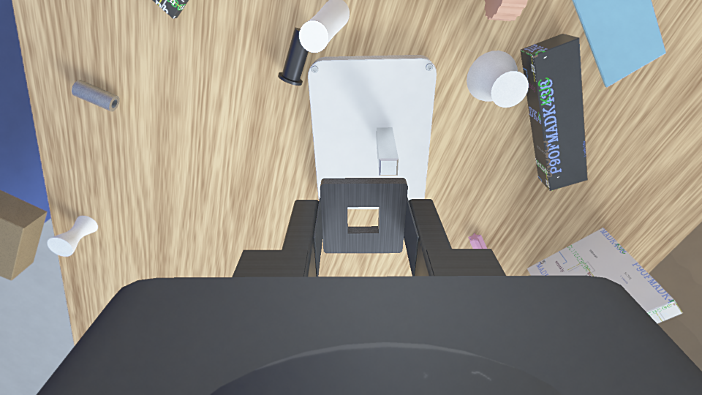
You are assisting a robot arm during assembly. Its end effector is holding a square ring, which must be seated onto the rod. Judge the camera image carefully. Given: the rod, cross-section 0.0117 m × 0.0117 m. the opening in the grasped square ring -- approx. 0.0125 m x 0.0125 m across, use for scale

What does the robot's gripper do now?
Tilt the square ring's tail end 2° left, pivoting on its leading end. Shift the square ring 14 mm right and 17 mm farther from the camera. Then slide it straight on.
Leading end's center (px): [363, 213]
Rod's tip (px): [388, 168]
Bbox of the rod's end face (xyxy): [380, 160, 396, 174]
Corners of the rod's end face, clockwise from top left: [381, 161], [396, 160], [396, 174], [380, 174]
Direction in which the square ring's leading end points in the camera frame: [0.00, -0.50, 0.87]
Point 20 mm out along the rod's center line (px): [390, 183]
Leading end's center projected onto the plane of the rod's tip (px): [363, 143]
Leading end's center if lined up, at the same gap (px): [398, 244]
